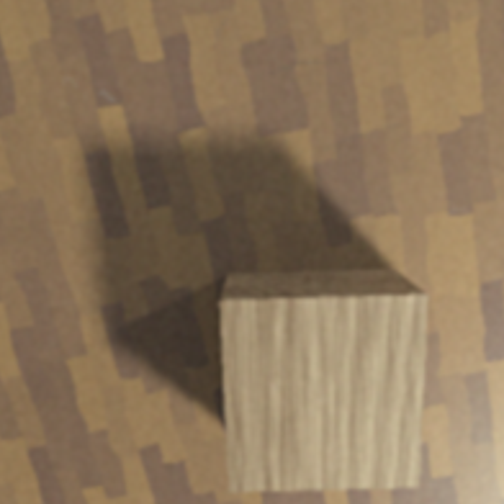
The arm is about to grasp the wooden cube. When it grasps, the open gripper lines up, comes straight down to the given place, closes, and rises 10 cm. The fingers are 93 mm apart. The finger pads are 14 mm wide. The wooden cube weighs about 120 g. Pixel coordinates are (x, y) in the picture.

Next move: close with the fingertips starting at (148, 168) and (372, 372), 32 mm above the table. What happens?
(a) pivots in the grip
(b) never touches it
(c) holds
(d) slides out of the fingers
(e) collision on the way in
e
